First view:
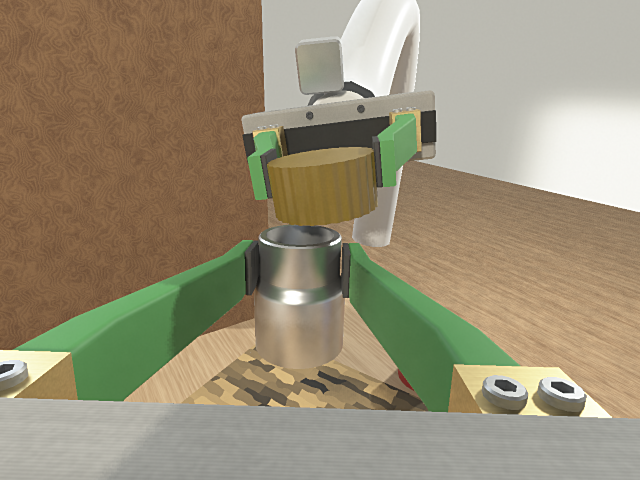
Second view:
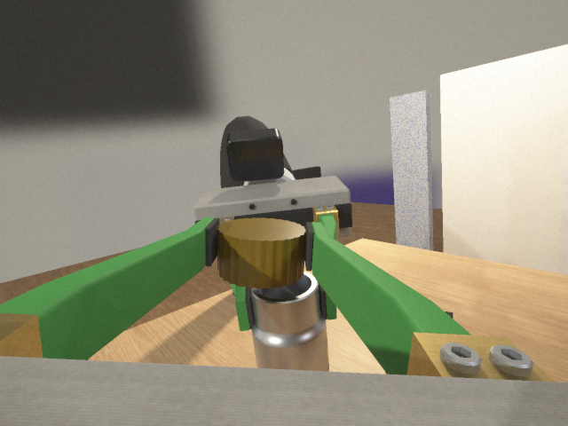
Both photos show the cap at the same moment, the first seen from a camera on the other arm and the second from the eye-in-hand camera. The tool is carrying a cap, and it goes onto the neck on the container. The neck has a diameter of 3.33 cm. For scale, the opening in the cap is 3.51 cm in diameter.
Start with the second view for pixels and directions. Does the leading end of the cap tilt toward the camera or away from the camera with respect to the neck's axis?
Toward
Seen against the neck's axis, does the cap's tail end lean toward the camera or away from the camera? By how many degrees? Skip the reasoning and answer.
Away, 3°
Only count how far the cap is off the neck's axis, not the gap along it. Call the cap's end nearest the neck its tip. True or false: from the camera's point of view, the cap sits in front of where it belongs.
True
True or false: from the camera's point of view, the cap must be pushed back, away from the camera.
True
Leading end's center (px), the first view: (326, 208)
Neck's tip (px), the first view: (300, 234)
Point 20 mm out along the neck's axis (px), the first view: (300, 184)
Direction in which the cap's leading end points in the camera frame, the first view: [0.13, 0.93, 0.35]
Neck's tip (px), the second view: (284, 284)
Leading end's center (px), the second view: (261, 270)
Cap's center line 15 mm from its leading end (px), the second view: (262, 239)
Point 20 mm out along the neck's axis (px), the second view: (280, 246)
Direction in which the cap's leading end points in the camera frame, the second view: [-0.05, 0.98, 0.21]
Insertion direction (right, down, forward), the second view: [0.10, 0.95, 0.28]
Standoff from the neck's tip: 10.3 mm
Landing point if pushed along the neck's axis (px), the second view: (263, 289)
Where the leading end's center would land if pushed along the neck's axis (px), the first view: (325, 233)
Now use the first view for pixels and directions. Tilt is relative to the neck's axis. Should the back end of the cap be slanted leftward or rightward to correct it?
It should be slanted rightward.
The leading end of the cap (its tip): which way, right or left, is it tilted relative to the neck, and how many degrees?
Right, 9°
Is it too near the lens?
No
